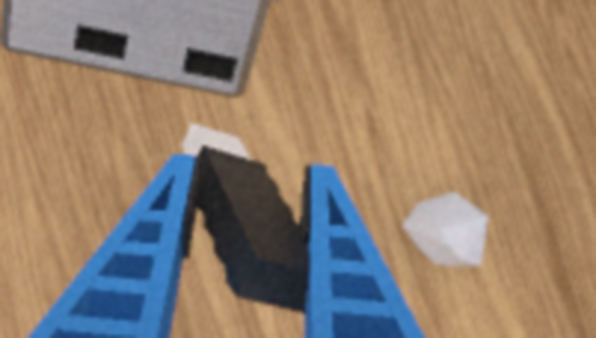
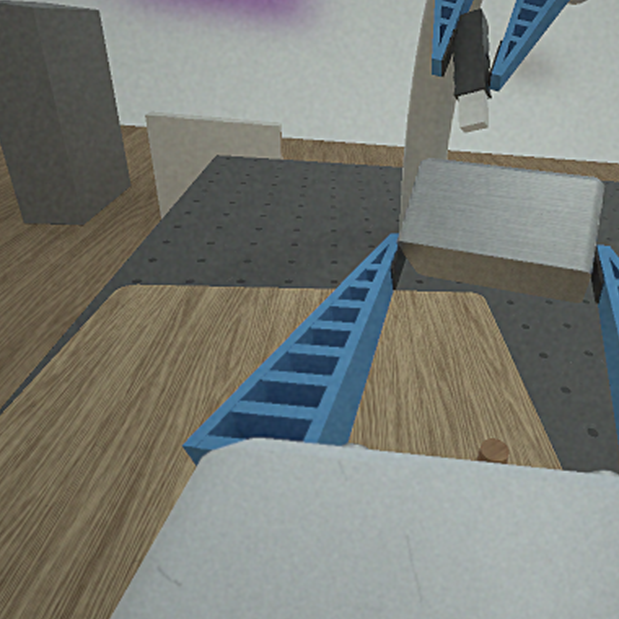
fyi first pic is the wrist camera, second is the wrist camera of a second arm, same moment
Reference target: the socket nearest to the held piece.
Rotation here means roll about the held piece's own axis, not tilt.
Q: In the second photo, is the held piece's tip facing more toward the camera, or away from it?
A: Toward
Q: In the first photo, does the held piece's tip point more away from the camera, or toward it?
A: Away
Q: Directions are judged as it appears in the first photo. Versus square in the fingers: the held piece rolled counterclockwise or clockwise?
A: Clockwise
